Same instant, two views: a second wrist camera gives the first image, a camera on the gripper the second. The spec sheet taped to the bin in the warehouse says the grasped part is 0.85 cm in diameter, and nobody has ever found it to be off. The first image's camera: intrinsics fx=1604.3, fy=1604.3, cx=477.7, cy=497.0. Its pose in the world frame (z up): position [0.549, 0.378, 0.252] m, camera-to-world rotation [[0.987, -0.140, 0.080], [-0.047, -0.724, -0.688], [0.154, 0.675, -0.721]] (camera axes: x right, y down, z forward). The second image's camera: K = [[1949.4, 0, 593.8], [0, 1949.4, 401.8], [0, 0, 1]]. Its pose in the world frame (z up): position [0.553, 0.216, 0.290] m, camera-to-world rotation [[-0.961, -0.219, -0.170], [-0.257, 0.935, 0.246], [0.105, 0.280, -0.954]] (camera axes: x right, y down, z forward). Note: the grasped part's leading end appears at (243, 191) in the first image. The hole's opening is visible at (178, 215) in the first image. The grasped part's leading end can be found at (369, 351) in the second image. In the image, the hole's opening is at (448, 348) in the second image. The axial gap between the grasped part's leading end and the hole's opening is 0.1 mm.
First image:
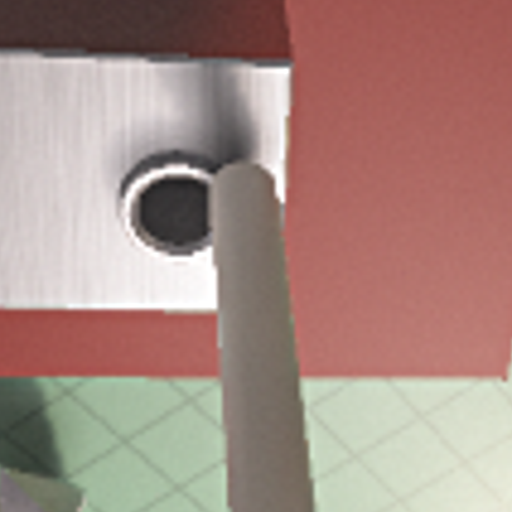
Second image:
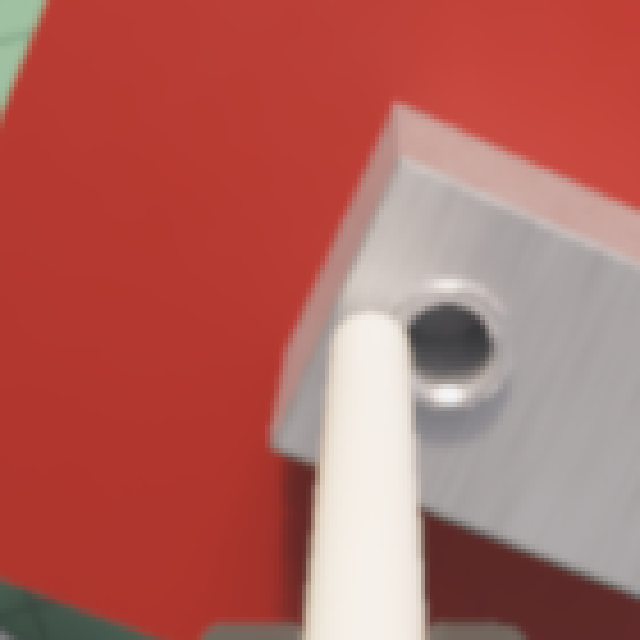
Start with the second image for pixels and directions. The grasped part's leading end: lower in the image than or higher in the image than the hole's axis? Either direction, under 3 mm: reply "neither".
neither

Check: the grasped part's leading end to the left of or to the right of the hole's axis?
Left
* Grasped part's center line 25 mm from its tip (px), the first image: (254, 311)
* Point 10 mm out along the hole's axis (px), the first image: (180, 261)
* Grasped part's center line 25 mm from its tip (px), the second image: (368, 415)
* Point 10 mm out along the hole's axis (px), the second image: (451, 371)
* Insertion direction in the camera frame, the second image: [-0.11, -0.28, 0.95]
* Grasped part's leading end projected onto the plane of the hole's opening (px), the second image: (369, 350)
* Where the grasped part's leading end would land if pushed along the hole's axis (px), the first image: (243, 191)
